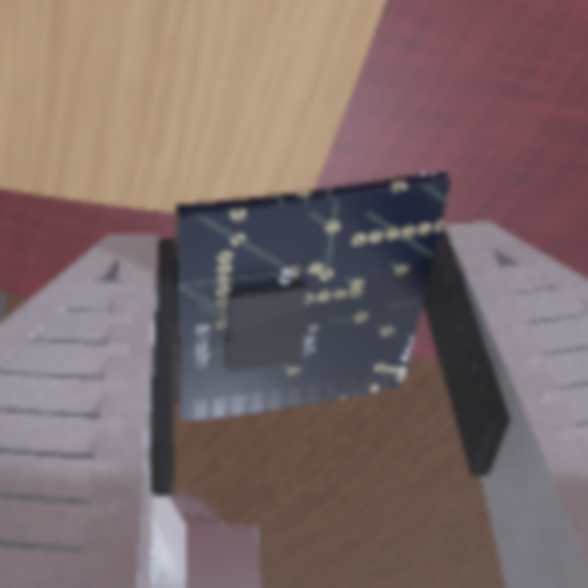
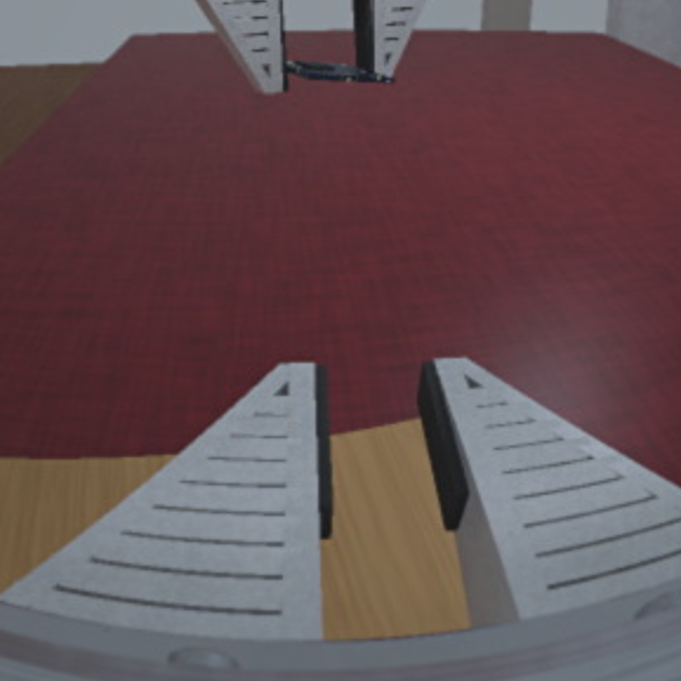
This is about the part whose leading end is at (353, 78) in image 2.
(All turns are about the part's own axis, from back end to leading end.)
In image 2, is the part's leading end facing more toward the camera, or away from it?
Toward
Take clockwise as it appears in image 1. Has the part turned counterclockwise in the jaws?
Yes
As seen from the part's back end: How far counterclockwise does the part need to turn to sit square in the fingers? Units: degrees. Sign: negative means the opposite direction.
-8
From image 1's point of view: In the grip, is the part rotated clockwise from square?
No
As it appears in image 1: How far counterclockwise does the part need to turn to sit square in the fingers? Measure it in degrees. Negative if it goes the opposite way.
-8
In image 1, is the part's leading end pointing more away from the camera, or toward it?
Away
